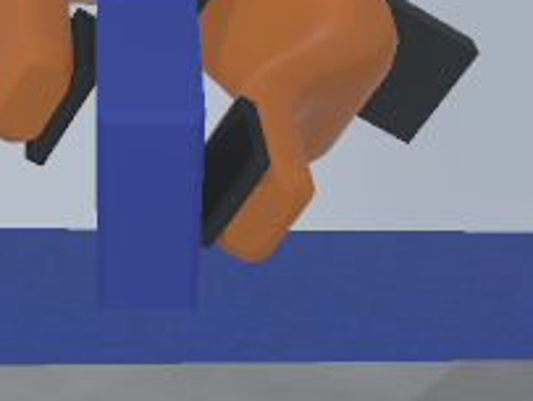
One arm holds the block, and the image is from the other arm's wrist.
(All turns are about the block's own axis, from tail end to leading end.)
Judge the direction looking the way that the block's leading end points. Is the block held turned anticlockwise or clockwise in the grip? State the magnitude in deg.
clockwise, 31°
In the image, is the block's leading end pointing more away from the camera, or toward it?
toward
